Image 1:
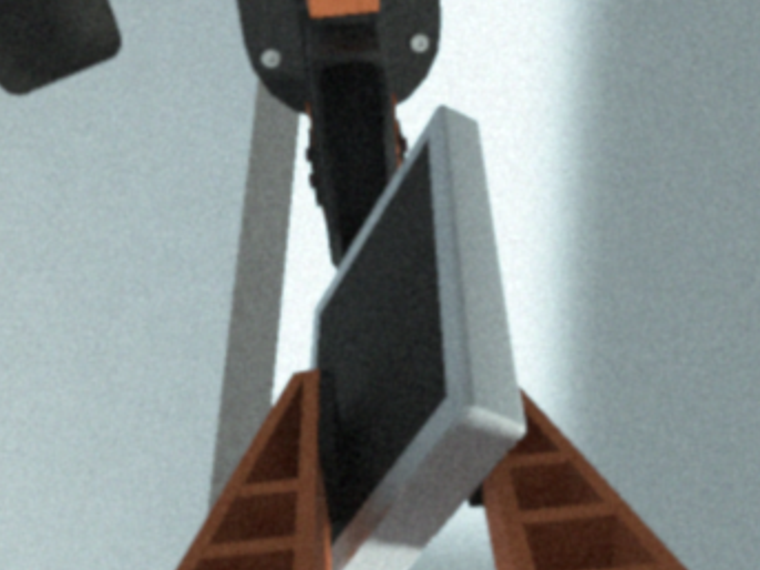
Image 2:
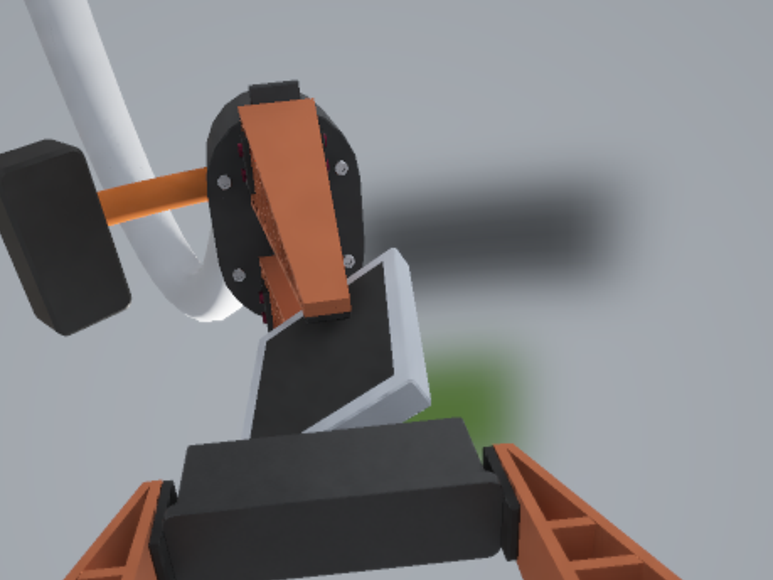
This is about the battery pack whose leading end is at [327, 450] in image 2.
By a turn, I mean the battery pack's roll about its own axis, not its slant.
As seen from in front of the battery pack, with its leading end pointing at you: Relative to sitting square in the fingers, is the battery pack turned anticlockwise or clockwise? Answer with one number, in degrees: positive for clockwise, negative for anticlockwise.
-32
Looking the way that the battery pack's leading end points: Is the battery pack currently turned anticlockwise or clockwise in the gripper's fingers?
clockwise
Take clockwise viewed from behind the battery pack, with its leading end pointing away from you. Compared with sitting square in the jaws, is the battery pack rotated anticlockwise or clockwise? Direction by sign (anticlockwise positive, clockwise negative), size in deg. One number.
-32
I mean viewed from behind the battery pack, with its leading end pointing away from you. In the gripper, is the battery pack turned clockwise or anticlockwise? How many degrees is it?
clockwise, 32°
